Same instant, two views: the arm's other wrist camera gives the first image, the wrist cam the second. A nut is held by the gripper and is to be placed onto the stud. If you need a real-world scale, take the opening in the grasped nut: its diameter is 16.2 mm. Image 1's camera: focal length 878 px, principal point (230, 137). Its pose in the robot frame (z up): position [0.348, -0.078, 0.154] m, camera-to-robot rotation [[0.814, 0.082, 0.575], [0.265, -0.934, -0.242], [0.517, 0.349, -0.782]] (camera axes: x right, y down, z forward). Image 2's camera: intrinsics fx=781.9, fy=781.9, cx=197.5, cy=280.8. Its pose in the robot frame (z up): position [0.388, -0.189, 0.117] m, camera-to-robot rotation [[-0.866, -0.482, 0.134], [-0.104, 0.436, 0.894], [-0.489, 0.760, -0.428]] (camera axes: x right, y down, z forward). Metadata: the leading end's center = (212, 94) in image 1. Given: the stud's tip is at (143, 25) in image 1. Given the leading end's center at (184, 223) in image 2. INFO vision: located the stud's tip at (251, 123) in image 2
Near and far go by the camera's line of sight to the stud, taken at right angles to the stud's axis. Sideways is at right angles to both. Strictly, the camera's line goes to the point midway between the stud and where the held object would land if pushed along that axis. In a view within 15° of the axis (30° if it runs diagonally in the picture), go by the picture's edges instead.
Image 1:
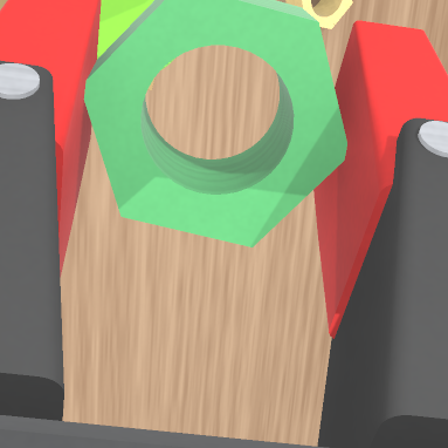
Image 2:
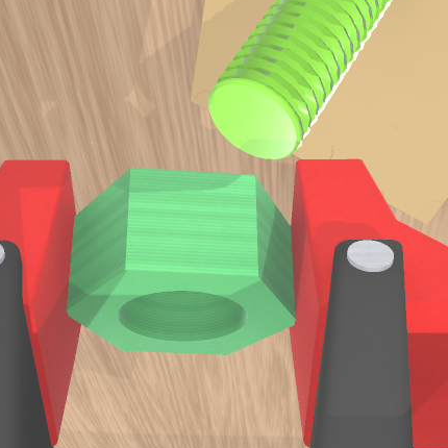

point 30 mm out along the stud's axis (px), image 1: (260, 92)
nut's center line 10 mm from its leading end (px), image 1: (216, 113)
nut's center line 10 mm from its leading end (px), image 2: (183, 291)
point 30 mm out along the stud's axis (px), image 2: (147, 276)
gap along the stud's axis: 22.0 mm
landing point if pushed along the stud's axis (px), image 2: (259, 112)
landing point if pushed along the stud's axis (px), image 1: (134, 45)

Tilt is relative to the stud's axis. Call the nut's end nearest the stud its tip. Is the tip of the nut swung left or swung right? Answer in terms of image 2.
It's swung left.

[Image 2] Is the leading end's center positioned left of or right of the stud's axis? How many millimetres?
0.0 mm

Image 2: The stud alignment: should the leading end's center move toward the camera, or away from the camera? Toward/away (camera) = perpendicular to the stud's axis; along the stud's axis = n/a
away

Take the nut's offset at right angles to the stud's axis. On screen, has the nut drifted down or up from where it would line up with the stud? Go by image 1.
Down
